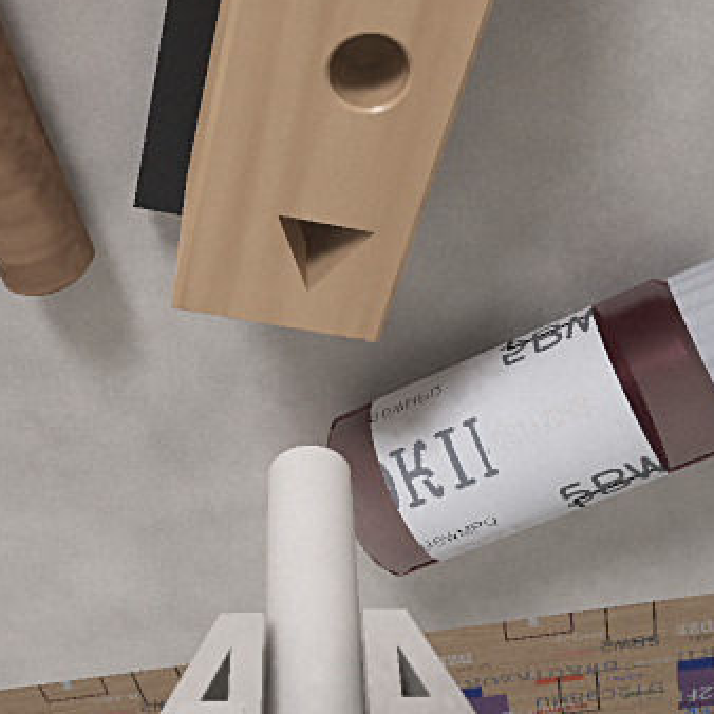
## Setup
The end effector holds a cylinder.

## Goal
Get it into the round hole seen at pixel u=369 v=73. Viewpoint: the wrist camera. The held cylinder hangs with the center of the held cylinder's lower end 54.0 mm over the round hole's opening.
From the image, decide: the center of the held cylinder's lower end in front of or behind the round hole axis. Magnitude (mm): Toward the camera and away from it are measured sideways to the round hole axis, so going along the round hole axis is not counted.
25.5 mm behind
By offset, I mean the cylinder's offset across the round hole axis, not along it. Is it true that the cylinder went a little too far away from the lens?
Yes
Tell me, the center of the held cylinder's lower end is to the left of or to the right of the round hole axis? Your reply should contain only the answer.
left
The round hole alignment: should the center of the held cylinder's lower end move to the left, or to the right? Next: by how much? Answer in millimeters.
11.5 mm right
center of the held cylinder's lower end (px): (309, 475)
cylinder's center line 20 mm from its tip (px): (312, 610)
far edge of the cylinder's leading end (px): (312, 503)
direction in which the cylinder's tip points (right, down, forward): [-0.01, -0.60, 0.80]
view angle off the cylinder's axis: 46°
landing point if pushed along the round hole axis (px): (303, 226)
